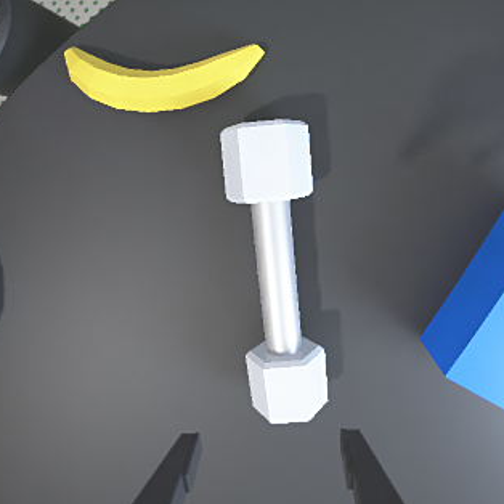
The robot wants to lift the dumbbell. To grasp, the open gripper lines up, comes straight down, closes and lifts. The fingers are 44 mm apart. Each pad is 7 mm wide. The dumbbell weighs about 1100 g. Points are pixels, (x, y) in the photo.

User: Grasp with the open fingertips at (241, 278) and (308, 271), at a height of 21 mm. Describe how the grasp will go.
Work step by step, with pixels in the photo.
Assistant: Way in: clear.
The fingers overlap it by 15 mm from their tips.
Width at the pads: 23 mm
Once gripped, the pads press on it head-on.
Weight: about 1100 g
Center of mass: (277, 276), 1 mm horizontally from the middle of where it's gripped
The pads can hold that.
Answer: It's held firmly, and lifts cleanly.
